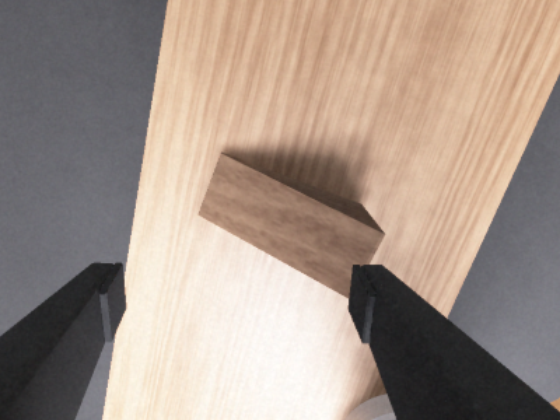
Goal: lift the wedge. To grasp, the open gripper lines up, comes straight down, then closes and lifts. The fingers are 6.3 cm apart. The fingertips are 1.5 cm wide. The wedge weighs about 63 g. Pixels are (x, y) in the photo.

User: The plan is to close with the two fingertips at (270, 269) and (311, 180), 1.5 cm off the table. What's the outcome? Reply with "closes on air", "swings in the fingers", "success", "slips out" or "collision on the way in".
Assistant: success
